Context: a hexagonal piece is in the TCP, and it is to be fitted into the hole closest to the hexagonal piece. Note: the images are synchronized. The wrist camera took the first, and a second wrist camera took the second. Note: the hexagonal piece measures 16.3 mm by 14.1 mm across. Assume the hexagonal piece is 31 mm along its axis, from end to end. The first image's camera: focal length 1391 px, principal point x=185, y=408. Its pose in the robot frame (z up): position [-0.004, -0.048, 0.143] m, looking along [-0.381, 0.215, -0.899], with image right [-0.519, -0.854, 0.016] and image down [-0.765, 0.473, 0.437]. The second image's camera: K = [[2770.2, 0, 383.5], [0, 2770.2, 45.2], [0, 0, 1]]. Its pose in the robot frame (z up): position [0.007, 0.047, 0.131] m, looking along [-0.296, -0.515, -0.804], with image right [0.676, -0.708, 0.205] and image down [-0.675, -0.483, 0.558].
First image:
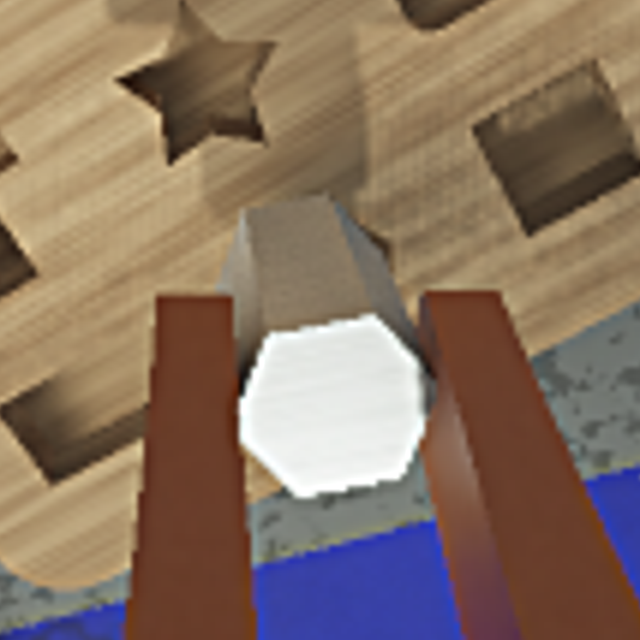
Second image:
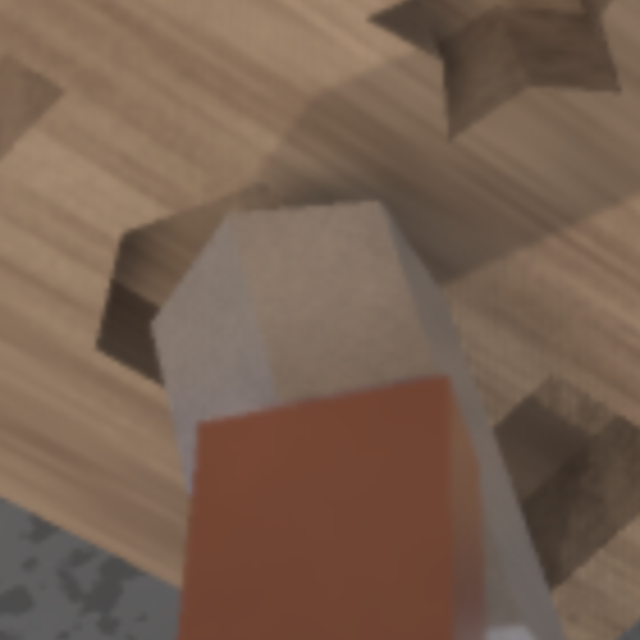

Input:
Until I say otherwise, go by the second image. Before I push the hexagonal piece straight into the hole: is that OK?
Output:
No. Roll the hexagonal piece 19 degrees anticlockwise, as seen from its rear end. Shift the hexagonal piece 3.5 mm to the left and 3.2 mm away from the viewer. Then slide it straight in.
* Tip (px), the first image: x=298, y=269
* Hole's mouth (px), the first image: x=320, y=282
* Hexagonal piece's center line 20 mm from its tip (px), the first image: x=320, y=350
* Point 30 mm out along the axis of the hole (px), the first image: x=358, y=410
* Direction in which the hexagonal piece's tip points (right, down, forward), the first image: [-0.02, -0.44, 0.90]
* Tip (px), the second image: x=299, y=309
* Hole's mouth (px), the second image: x=232, y=298
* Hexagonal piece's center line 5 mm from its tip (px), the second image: x=316, y=369
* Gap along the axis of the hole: 6.2 mm
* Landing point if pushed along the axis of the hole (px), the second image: x=279, y=240
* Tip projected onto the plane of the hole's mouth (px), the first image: x=293, y=248
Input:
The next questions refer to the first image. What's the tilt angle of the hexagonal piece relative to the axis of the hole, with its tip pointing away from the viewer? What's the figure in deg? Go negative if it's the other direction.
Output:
0
